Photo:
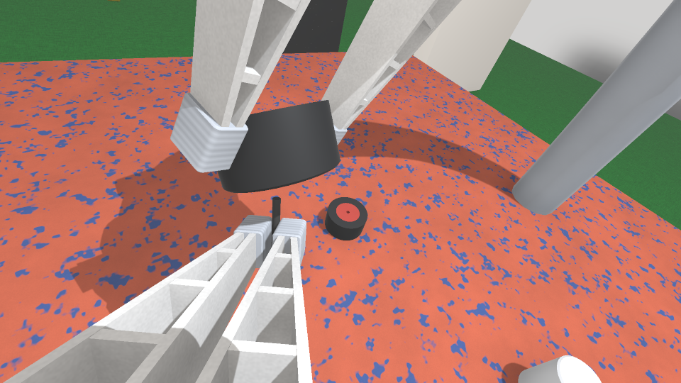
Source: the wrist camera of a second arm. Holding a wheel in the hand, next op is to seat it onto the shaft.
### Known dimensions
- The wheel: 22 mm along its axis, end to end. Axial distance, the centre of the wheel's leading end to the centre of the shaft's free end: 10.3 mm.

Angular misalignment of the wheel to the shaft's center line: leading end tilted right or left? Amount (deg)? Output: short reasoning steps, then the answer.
Leading end at (283, 173)
20 mm back along its center line: (269, 117)
If it were straight, that would be at (285, 116)
The difference has a component of 16.6 px left
At about 3.02 px/mm, that's 16.6 / 3.02 = 5.5 mm
Its tail end leans asin(5.5 / 20) = 16° that way, so its leading end points right
Answer: Right, 16°

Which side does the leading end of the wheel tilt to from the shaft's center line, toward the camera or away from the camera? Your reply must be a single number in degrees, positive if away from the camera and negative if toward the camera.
-5

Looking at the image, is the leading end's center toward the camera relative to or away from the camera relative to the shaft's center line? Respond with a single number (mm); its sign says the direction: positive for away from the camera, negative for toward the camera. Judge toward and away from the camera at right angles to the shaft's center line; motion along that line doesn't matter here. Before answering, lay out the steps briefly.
Leading end at (283, 173), shaft at (276, 198)
Gap along the axis ≈ 10.3 mm
Pushed straight on, it lands at (282, 199)
Its miss has a component of 1.1 px toward the camera
Scale that way ≈ 0.99 px/mm
Offset = 1.1 / 0.99 = 1.1 mm
Answer: -1.1

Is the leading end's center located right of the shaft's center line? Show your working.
Leading end at (283, 173), shaft at (276, 198)
Gap along the axis ≈ 10.3 mm
Pushed straight on, it lands at (282, 199)
Its miss has a component of 6.3 px right
Scale that way ≈ 2.73 px/mm
Offset = 6.3 / 2.73 = 2.3 mm
Answer: Yes

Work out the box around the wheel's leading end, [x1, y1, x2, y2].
[223, 158, 340, 193]

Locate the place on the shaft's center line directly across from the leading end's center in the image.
(277, 172)
